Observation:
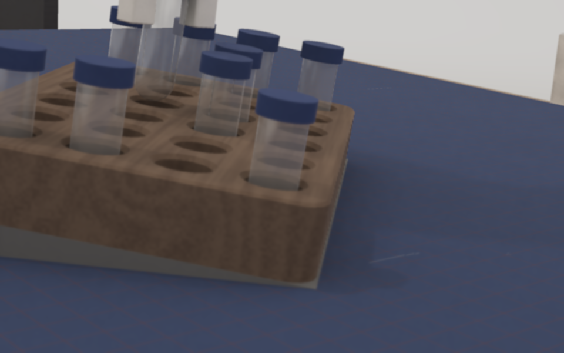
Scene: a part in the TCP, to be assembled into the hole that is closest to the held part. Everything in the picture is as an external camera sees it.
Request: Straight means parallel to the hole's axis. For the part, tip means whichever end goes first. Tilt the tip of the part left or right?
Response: Right
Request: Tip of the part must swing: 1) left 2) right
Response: 2
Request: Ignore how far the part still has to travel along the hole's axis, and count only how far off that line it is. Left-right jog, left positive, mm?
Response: -2.8 mm
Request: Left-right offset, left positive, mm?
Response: 2.8 mm
